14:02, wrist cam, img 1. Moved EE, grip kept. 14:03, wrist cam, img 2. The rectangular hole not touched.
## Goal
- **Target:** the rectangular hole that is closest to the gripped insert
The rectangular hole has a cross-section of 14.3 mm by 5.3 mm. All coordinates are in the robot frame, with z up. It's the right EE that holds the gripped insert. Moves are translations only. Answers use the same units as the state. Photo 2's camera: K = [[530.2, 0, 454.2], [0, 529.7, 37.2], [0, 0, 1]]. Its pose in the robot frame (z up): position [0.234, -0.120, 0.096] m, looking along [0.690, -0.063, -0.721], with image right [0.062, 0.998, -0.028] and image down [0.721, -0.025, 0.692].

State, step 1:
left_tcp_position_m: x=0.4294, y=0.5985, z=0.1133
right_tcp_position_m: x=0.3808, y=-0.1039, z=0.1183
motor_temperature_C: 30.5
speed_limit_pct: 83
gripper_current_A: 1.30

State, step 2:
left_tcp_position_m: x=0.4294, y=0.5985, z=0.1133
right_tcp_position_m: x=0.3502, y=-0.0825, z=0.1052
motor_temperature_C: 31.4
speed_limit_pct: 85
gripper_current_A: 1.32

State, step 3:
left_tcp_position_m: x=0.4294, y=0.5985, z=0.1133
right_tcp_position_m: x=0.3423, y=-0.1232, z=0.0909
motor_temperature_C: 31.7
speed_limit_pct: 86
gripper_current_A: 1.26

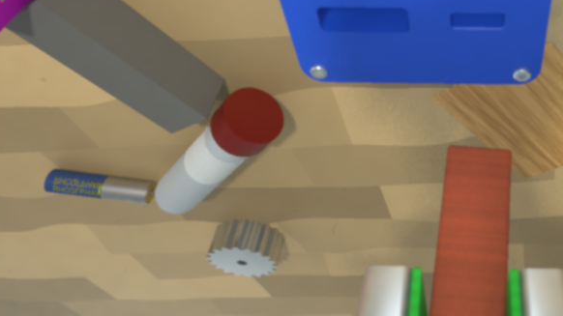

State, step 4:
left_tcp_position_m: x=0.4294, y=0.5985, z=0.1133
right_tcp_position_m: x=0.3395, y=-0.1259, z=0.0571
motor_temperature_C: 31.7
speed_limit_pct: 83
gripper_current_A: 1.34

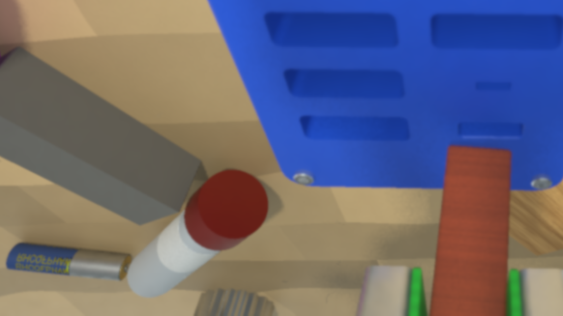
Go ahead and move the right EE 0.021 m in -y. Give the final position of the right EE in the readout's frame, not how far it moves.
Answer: x=0.3395, y=-0.1469, z=0.0571

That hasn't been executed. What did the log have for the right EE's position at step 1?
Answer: x=0.3808, y=-0.1039, z=0.1183

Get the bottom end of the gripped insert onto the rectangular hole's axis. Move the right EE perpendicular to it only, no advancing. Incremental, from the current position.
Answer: x=-0.0023, y=0.0026, z=0.0000
